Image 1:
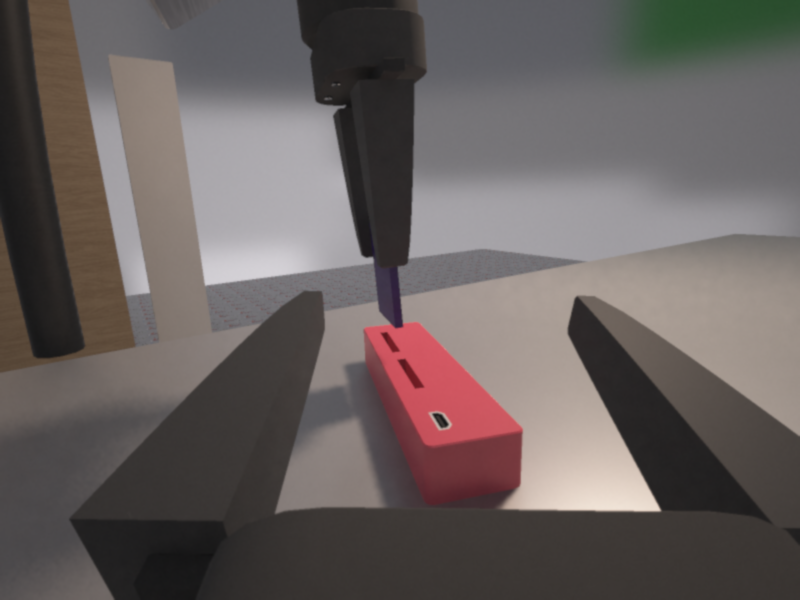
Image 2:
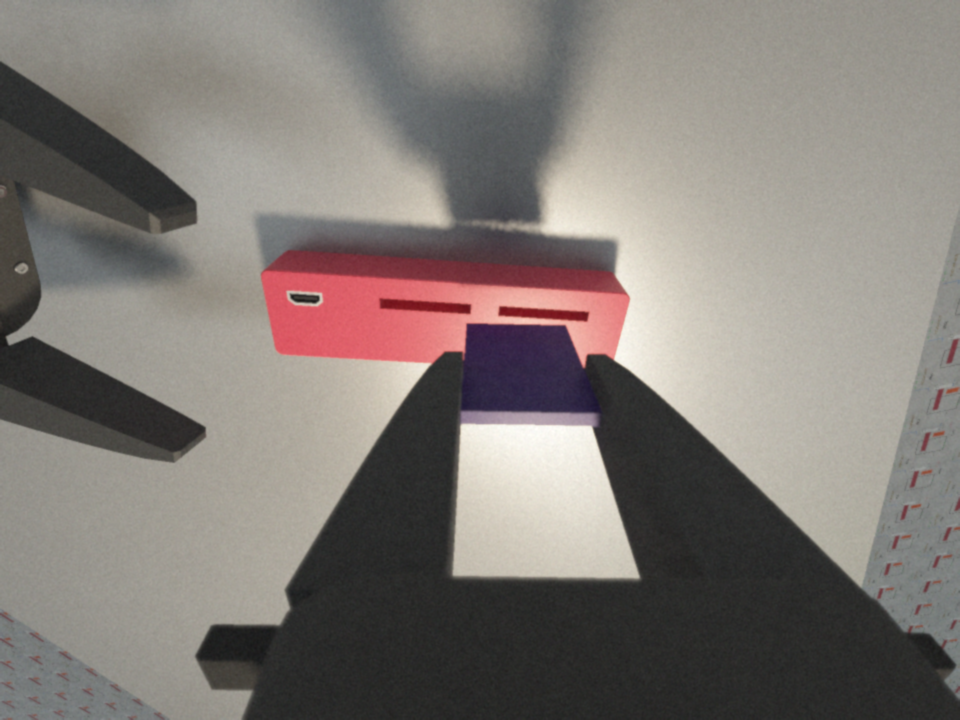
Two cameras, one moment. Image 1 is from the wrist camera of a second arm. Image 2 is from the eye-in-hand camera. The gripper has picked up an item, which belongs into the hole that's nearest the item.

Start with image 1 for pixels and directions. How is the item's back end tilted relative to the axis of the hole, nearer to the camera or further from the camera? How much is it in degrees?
nearer, 1°

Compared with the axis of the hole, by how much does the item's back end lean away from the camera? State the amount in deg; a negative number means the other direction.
-1

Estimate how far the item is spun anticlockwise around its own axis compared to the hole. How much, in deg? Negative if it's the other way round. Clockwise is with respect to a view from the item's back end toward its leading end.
+3

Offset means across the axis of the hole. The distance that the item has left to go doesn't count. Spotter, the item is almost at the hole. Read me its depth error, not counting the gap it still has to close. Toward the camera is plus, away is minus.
+15 mm

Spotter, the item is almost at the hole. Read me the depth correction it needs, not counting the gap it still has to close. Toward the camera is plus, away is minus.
-15 mm

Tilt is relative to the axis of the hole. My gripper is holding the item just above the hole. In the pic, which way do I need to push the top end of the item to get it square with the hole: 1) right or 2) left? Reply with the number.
1

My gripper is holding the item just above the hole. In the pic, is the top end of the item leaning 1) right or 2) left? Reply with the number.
2
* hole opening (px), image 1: (389, 341)
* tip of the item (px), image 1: (390, 318)
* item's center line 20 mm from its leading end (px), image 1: (387, 290)
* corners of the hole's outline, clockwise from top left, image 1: (380, 332), (387, 331), (400, 351), (392, 352)
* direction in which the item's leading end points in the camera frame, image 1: [0.09, 0.96, 0.26]
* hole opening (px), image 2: (543, 313)
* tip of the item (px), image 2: (515, 329)
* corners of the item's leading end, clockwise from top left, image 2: (466, 322), (565, 324), (564, 335), (466, 333)
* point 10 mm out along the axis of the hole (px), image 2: (546, 323)
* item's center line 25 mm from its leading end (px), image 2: (520, 355)
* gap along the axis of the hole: 21 mm
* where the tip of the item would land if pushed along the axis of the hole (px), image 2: (512, 308)
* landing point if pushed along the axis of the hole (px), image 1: (391, 348)

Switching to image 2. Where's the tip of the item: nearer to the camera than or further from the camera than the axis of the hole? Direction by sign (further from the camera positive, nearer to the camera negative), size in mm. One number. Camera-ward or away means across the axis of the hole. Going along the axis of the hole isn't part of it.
-6

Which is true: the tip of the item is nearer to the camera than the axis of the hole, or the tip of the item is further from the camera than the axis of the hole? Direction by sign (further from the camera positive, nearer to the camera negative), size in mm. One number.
-6
